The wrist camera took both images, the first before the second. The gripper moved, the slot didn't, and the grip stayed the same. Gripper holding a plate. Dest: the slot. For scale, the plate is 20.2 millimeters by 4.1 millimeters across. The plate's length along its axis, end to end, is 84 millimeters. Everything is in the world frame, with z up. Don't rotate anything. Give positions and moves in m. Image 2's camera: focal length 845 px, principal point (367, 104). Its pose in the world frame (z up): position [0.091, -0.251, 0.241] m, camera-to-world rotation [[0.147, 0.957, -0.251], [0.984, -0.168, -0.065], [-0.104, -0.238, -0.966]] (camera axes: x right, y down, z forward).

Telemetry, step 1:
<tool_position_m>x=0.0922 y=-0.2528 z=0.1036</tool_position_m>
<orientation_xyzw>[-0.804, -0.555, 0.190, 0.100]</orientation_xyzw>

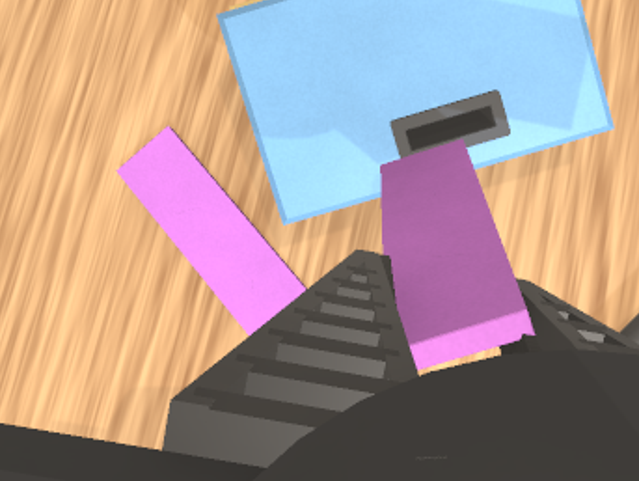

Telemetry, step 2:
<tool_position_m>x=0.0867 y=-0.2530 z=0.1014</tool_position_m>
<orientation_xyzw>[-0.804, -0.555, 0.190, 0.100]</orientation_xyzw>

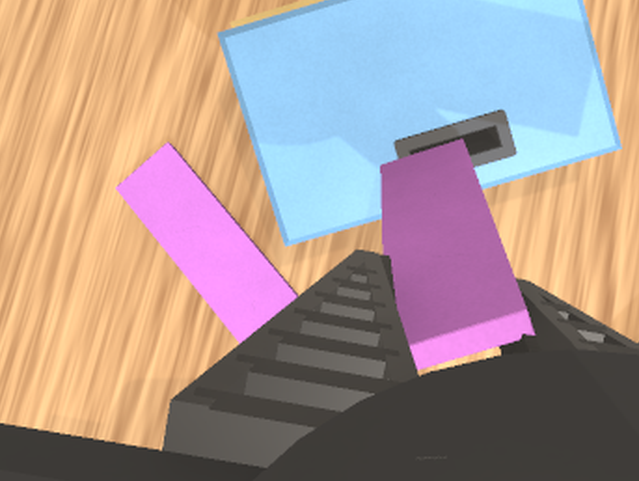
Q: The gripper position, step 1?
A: x=0.0922 y=-0.2528 z=0.1036

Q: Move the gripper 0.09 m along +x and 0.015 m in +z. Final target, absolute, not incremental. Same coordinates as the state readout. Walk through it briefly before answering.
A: Now at x=0.0867 y=-0.2530 z=0.1014
Move by x=0.0900 y=0.0000 z=0.0150
x: 0.0867 + 0.0900 = 0.1767
y: -0.2530 + 0.0000 = -0.2530
z: 0.1014 + 0.0150 = 0.1164
=> x=0.1767 y=-0.2530 z=0.1164
